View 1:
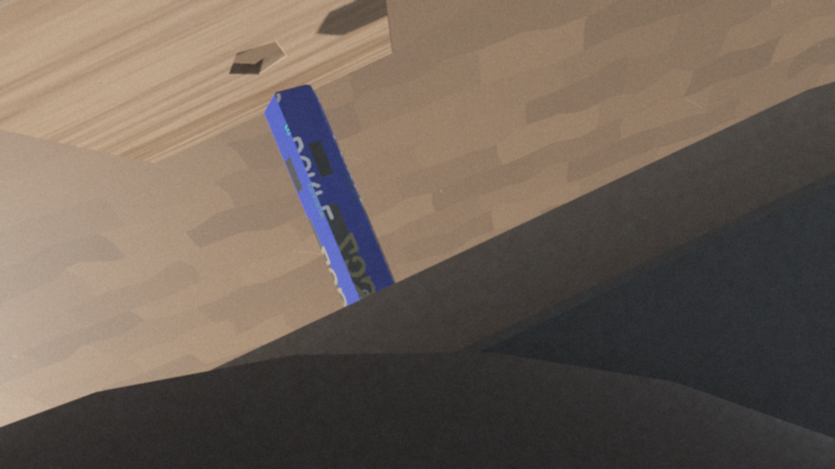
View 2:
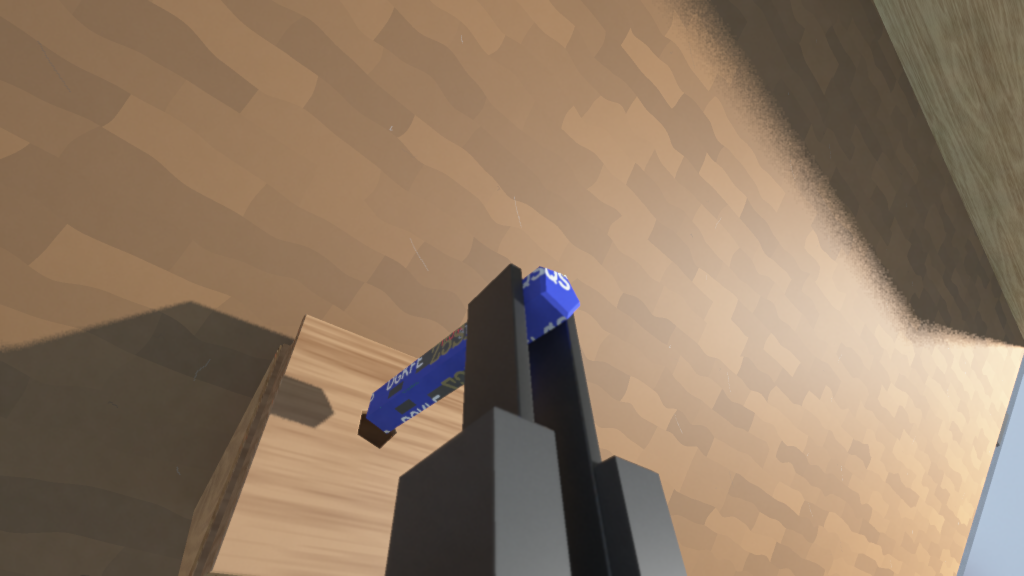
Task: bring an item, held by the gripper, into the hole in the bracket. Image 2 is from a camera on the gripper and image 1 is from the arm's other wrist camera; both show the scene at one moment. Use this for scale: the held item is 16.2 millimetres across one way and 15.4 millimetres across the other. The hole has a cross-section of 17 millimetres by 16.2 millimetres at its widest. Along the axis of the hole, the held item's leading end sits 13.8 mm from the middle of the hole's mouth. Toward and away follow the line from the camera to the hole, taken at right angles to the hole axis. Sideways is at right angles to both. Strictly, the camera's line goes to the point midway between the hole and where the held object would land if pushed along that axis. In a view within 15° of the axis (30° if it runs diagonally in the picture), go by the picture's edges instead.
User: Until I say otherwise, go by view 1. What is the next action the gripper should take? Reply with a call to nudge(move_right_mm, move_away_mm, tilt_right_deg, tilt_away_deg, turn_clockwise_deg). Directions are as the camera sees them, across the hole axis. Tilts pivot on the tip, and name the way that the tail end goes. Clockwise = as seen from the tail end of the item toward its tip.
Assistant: nudge(-3.7, 1.8, 3, 4, -2)
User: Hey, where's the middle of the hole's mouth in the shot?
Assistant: (258, 60)
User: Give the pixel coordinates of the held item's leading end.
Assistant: (290, 97)
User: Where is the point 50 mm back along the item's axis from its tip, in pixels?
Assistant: (358, 260)
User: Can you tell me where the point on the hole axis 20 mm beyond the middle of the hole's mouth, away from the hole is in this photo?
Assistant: (288, 124)
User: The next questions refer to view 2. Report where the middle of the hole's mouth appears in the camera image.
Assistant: (376, 426)
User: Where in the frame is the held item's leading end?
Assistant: (383, 412)
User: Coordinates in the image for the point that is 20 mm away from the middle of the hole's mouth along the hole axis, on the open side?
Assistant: (401, 405)
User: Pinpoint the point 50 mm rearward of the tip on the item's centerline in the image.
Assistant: (461, 358)
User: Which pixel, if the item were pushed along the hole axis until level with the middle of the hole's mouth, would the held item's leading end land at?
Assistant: (367, 426)
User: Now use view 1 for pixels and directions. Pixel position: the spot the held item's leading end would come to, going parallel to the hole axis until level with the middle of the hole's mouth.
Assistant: (269, 52)
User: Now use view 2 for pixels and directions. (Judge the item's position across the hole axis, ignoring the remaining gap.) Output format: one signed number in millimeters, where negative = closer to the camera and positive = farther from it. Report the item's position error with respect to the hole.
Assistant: -3.3
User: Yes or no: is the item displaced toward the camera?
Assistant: Yes
